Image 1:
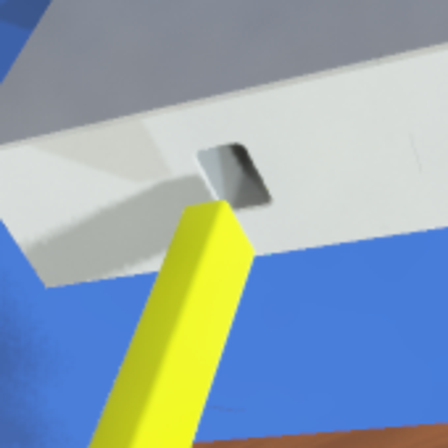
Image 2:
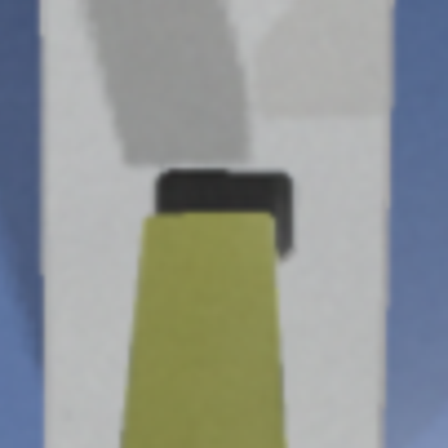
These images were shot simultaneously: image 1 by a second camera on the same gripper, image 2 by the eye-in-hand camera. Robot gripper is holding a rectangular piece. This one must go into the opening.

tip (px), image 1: [219, 231]
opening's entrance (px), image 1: [232, 179]
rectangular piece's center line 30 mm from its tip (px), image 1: [149, 423]
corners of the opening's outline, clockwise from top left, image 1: [192, 153], [241, 143], [272, 204], [224, 213]
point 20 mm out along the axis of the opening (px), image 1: [192, 290]
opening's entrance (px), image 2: [224, 215]
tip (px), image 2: [208, 254]
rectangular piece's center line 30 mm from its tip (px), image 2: [204, 432]
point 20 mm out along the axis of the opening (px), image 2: [226, 319]
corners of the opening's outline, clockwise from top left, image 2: [155, 170], [293, 171], [292, 259], [155, 258]
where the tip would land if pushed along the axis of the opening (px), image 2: [208, 213]
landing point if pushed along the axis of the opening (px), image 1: [235, 186]
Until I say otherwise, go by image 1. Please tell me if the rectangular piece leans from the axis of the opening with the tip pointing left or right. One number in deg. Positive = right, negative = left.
0.2
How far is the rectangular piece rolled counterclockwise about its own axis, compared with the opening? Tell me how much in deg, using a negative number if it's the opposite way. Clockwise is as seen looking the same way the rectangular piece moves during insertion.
0.8
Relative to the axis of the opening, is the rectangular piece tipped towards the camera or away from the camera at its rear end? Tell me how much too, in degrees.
away, 0.7°
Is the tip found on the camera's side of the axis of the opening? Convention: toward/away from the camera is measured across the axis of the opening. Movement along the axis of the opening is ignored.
no
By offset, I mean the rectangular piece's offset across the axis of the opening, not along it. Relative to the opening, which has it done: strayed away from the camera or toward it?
away
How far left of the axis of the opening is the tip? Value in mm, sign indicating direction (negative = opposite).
-0.6
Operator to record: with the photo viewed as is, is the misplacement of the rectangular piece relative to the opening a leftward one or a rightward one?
Rightward
